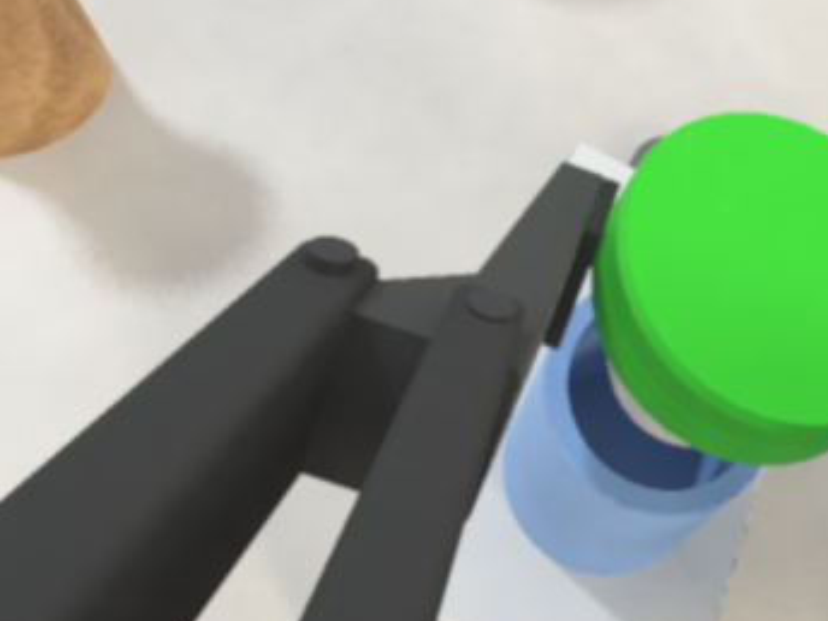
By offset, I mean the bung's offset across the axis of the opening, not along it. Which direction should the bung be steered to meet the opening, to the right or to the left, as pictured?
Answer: It should be steered to the left.
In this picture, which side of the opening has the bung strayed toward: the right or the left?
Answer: It has strayed toward the right.
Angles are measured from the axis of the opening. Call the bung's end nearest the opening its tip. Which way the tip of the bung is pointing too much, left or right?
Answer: It points too much to the left.
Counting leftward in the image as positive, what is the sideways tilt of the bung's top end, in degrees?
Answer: -3°
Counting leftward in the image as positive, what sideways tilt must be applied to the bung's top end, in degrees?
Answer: 3°
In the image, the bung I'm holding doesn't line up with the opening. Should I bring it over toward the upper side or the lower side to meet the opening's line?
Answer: lower
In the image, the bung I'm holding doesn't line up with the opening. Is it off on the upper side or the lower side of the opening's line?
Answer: upper
